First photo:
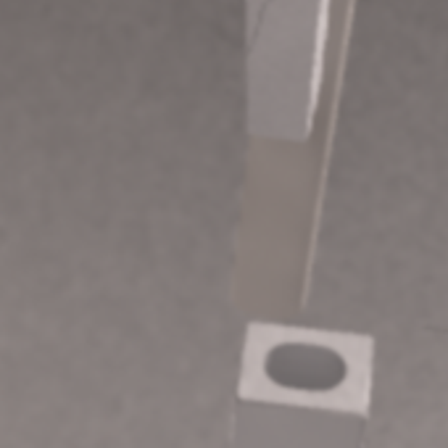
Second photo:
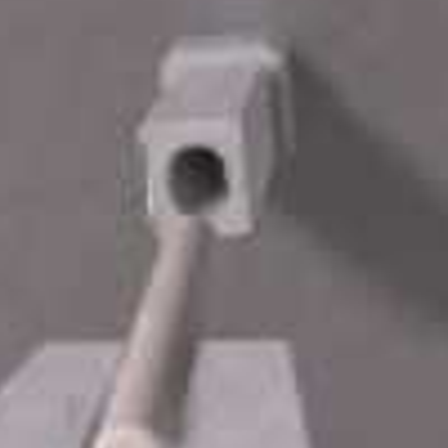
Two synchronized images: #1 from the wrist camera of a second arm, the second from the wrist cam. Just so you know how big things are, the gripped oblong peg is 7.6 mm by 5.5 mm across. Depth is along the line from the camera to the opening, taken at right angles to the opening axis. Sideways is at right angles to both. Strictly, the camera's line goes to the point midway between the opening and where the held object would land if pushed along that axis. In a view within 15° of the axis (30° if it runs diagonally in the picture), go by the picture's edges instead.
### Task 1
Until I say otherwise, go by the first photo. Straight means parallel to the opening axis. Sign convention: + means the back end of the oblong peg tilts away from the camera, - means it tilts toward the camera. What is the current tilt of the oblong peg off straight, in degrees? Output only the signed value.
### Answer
-3
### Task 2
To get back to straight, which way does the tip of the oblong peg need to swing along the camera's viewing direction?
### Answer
Toward the camera
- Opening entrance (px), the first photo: (304, 366)
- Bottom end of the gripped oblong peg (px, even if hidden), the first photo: (267, 300)
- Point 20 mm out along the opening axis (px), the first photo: (319, 225)
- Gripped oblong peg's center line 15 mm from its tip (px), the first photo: (282, 196)
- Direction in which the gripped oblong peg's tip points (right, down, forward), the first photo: [-0.08, 0.75, 0.66]
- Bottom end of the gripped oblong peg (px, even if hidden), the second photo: (193, 248)
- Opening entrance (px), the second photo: (197, 182)
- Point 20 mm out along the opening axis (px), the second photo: (171, 244)
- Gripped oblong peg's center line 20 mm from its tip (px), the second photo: (174, 314)
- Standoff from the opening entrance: 9 mm
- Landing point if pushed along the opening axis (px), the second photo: (203, 219)
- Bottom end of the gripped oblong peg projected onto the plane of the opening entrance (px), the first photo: (262, 362)
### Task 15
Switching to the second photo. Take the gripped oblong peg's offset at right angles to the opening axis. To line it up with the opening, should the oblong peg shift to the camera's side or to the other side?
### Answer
the camera's side
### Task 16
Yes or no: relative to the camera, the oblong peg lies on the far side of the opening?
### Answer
Yes
